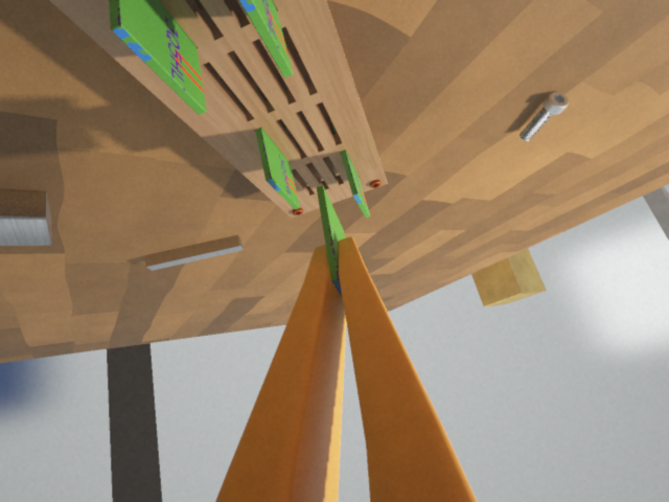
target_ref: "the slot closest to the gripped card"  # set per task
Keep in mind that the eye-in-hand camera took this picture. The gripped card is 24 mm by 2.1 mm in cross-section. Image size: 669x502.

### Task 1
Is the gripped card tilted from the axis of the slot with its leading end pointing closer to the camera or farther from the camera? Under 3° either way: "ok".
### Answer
farther
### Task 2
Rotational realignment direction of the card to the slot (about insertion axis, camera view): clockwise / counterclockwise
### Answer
counterclockwise
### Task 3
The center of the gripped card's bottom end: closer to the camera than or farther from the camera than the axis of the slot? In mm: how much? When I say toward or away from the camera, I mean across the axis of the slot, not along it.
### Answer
0.0 mm
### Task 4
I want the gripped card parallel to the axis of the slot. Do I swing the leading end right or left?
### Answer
left
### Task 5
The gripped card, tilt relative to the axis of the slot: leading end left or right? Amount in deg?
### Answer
right, 3.3°
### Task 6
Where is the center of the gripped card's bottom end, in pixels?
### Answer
(330, 210)
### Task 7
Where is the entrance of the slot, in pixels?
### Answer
(310, 133)
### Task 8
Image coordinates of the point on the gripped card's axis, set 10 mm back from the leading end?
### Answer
(335, 235)
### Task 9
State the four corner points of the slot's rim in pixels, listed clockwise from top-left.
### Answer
(294, 113), (301, 110), (325, 150), (318, 152)
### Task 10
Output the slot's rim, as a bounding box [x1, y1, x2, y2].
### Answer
[294, 110, 325, 152]
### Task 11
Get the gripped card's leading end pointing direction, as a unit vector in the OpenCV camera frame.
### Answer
[-0.15, -0.82, 0.56]
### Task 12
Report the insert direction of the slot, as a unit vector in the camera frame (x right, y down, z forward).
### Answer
[-0.23, -0.92, 0.33]
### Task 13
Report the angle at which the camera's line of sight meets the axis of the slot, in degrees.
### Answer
53.5°
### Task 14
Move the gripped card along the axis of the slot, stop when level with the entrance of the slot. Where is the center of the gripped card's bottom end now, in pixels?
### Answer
(310, 133)
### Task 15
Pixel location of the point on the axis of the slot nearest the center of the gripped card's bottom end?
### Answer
(331, 210)
